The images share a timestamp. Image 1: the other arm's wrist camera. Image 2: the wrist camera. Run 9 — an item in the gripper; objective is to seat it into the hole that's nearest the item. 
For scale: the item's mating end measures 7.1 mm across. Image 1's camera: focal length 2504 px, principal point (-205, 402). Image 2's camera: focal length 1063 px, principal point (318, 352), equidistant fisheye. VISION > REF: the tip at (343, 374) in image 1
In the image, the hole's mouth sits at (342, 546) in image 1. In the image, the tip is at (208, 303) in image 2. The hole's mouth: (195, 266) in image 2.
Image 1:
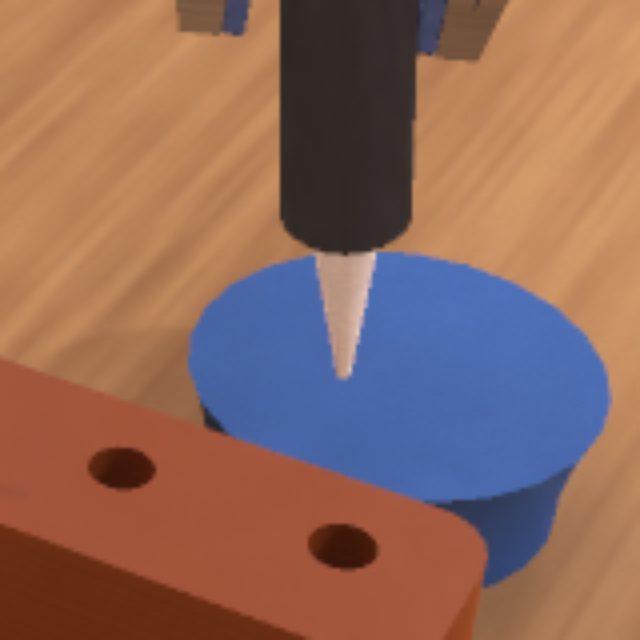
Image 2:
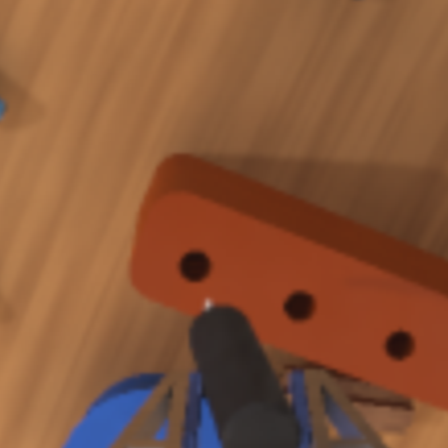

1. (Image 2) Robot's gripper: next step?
Swing the item's tail end 6° left, pivoting on its tip. Move the item 2 mm left and 2 mm toward the camera. Then guide it straight in.
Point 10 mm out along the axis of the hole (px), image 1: (353, 475)
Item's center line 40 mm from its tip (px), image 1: (348, 34)
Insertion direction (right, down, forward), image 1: [0.02, 0.79, 0.62]
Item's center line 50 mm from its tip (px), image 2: (245, 398)
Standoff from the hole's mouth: 22 mm
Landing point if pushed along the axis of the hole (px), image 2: (205, 272)
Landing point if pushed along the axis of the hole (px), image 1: (320, 535)

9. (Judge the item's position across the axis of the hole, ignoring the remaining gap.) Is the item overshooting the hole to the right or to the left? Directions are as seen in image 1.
left

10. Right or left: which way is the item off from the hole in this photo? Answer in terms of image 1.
It's off to the left.
